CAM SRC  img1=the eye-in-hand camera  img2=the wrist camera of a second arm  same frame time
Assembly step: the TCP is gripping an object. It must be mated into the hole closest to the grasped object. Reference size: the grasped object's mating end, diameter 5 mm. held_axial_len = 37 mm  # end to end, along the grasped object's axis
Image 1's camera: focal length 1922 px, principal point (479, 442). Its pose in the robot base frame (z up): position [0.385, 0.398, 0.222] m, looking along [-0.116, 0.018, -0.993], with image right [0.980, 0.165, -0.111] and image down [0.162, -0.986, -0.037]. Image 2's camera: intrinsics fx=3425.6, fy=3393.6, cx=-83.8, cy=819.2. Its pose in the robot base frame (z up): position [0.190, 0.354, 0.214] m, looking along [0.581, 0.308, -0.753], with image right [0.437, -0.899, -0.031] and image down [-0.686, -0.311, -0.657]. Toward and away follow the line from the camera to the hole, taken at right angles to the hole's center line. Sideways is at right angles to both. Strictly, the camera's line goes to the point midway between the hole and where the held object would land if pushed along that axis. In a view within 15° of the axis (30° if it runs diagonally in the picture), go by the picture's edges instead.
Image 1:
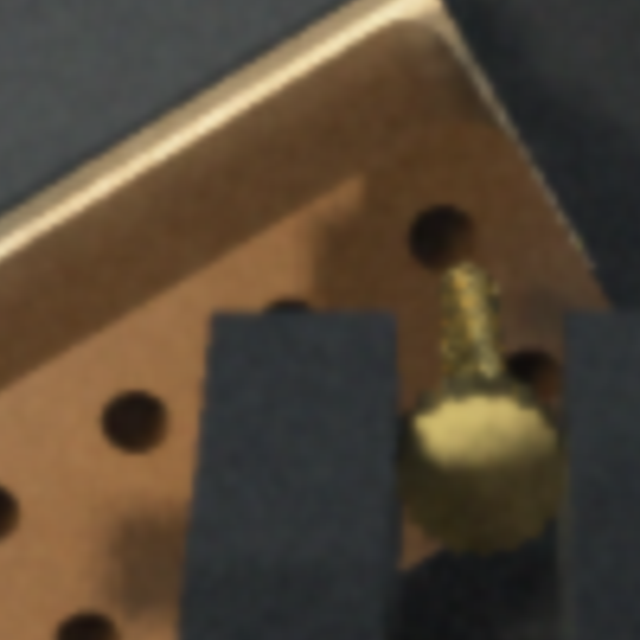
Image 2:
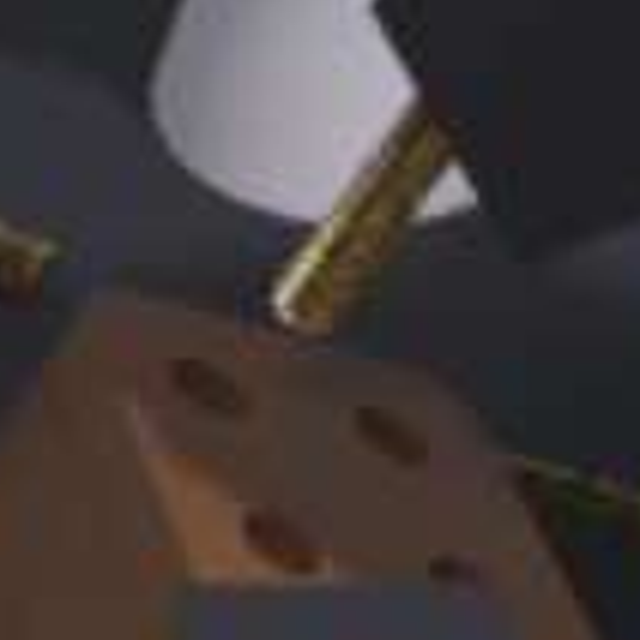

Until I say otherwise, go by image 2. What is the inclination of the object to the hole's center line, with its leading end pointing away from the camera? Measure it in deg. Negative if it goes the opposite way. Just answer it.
7
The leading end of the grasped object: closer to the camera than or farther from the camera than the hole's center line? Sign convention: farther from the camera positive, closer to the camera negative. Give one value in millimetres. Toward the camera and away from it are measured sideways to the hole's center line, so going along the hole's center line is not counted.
1.4
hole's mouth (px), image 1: (442, 238)
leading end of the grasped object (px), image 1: (467, 291)
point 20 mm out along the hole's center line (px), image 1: (476, 313)
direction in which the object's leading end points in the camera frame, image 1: [-0.03, -0.41, 0.91]
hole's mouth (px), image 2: (209, 389)
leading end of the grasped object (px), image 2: (299, 310)
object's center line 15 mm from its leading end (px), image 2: (415, 153)
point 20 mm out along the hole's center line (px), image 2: (361, 167)
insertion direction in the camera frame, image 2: [-0.46, 0.67, 0.59]
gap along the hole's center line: 8.2 mm
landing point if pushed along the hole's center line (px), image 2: (238, 398)
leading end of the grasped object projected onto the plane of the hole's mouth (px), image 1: (454, 261)
